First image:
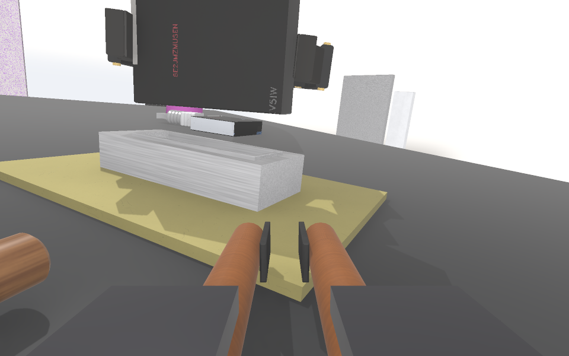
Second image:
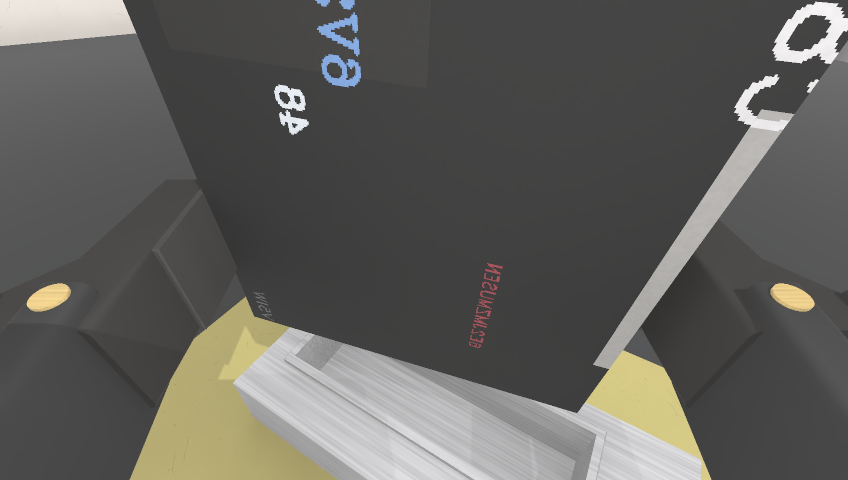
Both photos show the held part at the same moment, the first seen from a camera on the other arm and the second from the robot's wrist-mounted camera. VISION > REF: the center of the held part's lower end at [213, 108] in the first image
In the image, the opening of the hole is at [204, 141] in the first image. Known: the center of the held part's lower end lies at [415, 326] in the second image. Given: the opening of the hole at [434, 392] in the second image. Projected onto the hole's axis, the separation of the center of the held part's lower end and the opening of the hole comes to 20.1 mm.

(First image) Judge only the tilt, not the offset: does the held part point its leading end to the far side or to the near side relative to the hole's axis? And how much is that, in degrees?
Near side, 1°
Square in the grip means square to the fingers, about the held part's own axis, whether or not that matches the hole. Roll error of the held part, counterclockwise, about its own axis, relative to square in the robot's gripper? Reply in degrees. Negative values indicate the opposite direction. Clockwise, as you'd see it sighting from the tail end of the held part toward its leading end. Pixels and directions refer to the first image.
-17
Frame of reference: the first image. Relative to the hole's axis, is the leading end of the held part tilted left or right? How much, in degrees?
Right, 1°
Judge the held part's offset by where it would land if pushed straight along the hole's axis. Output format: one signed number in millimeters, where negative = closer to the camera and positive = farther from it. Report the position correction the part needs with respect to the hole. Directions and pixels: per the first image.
9.2
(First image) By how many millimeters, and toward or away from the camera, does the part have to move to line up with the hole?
9.2 mm away from the camera.
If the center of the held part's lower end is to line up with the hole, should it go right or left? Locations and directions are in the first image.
Left
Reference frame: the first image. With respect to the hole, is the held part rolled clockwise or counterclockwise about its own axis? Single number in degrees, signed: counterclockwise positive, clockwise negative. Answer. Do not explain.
14
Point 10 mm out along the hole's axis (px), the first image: [205, 124]
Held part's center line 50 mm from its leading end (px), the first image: [215, 11]
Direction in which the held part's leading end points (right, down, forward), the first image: [-0.07, 0.97, 0.22]
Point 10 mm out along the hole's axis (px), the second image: [436, 374]
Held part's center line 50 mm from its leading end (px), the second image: [424, 166]
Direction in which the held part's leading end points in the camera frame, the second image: [-0.04, 0.74, 0.67]
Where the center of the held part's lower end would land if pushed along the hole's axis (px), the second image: [414, 366]
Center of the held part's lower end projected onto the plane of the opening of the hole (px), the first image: [211, 144]
